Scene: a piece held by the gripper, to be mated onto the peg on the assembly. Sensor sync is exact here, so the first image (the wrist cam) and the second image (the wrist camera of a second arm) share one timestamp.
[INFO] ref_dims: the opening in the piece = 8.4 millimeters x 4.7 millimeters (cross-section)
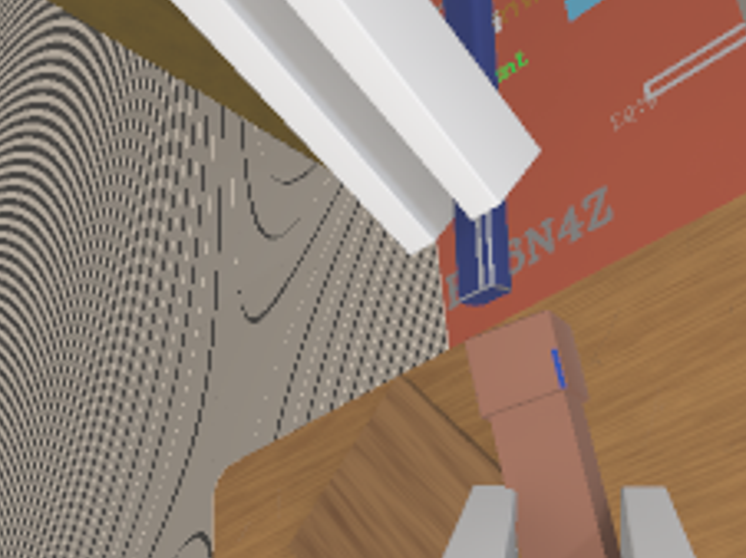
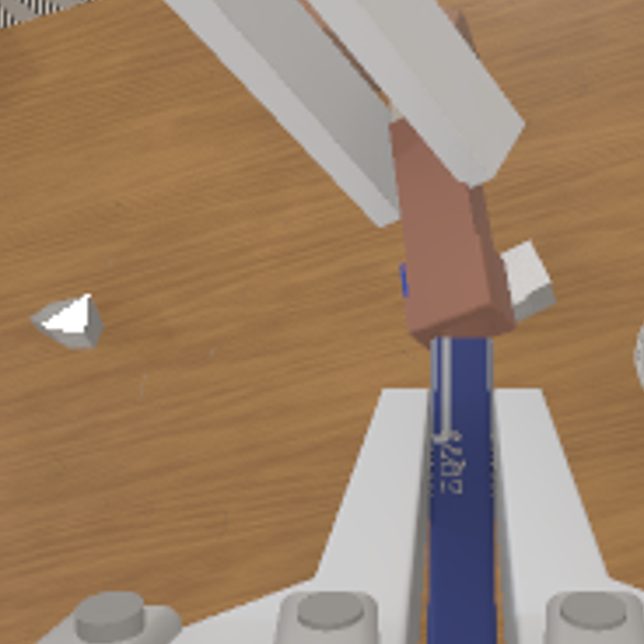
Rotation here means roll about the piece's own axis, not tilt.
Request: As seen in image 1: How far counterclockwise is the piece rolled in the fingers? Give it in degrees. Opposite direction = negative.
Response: 21
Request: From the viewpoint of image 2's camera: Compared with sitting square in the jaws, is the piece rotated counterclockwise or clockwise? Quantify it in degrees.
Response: 21° clockwise
